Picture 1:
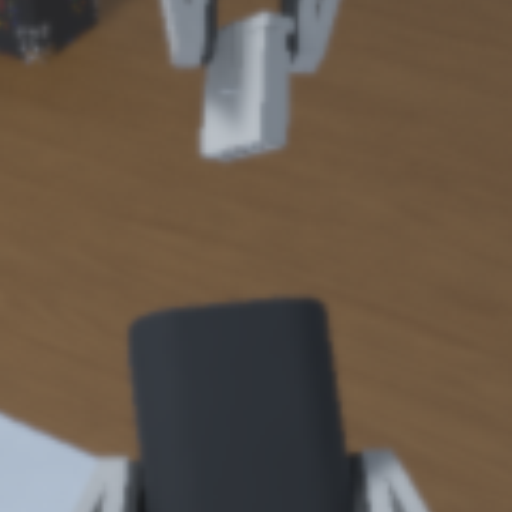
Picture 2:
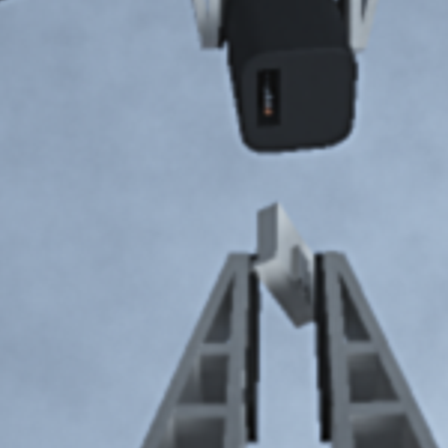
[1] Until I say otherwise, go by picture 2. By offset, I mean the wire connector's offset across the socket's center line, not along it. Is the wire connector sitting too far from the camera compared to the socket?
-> Yes
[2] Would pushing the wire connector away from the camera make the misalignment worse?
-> Yes
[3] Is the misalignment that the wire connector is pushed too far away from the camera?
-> Yes
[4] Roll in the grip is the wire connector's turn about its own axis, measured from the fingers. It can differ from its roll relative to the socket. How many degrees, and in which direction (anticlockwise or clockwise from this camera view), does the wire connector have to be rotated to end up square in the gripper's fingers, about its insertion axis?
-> 28°, clockwise
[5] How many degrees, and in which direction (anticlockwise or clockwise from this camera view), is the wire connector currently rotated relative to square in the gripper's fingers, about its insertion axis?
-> 28°, anticlockwise
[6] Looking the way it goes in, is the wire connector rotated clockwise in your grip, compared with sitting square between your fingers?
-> No
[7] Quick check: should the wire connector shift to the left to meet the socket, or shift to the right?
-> It should shift to the right.
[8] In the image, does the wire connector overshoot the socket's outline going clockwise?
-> No.
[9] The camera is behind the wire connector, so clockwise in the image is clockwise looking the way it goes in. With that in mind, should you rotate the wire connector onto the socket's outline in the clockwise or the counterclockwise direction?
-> Rotate it in the clockwise direction.
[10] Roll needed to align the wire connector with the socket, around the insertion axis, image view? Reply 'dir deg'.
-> cw 28
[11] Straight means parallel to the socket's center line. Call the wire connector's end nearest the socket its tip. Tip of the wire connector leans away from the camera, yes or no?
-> Yes
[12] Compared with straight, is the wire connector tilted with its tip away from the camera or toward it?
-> It's tilted with its tip away from the camera.
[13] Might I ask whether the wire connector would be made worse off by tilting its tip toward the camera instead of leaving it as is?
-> No
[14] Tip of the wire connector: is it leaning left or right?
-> Right.
